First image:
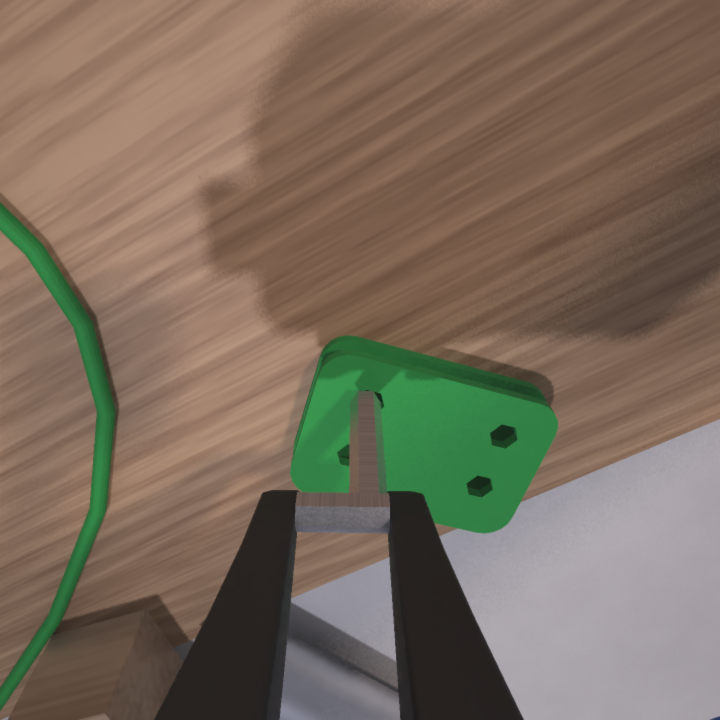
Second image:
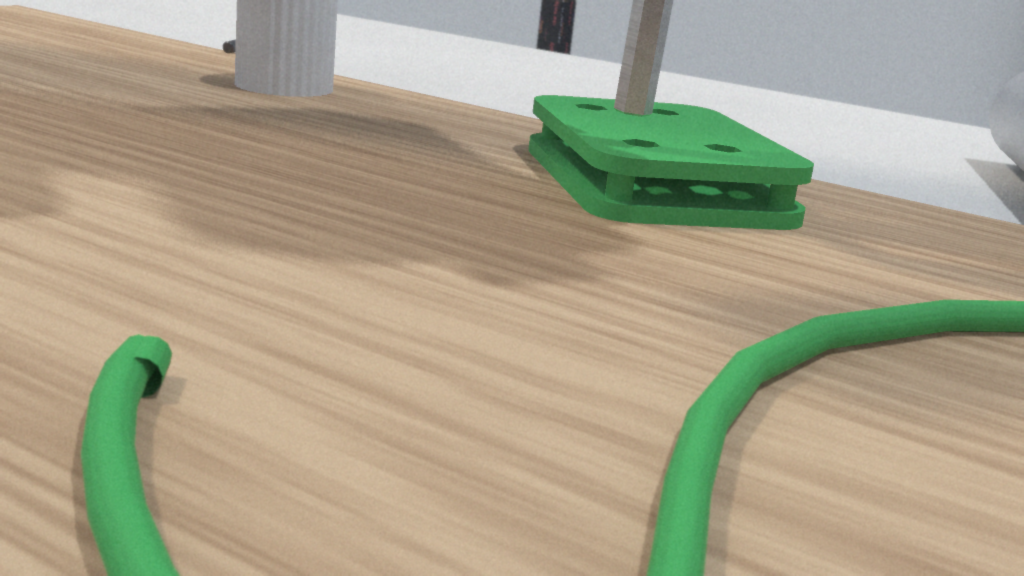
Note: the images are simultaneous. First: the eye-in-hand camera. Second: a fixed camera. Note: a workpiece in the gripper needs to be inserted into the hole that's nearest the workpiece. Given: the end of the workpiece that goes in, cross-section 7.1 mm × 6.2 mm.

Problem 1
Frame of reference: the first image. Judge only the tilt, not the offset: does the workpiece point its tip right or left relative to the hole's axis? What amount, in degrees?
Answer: Right, 1 deg

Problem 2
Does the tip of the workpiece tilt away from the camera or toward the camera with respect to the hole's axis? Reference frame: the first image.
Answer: Toward

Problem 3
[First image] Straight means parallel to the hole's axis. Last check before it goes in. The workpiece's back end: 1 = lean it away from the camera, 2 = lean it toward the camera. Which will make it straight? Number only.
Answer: 2

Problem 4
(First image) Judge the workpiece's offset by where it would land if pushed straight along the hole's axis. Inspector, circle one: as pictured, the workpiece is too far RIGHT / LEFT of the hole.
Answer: Left

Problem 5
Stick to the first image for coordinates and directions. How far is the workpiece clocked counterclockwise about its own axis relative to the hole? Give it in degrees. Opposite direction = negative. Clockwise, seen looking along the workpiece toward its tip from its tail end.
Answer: 15

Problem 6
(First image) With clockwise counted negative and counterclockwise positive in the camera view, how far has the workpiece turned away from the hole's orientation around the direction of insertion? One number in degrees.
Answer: +15°

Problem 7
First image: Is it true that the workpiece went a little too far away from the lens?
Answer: No

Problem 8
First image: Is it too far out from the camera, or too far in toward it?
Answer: Too far in toward the camera, 4.0 mm.
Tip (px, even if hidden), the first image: [365, 401]
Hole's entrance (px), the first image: [369, 402]
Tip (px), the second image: [632, 113]
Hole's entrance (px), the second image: [641, 143]
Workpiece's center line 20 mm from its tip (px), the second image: [652, 2]
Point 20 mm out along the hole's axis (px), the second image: [656, 35]
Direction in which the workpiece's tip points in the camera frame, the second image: [-0.15, 0.94, 0.31]
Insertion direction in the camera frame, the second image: [-0.10, 0.94, 0.32]
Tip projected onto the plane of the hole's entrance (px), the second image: [628, 144]
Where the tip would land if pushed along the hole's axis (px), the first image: [364, 389]
